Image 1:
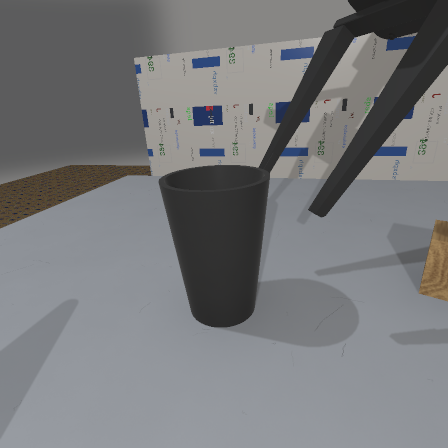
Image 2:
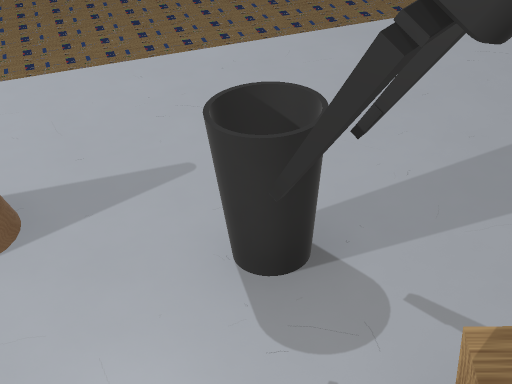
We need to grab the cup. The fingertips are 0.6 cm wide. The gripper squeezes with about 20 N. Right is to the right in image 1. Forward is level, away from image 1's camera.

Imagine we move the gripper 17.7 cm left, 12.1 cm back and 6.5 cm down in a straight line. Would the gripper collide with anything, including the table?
Yes.
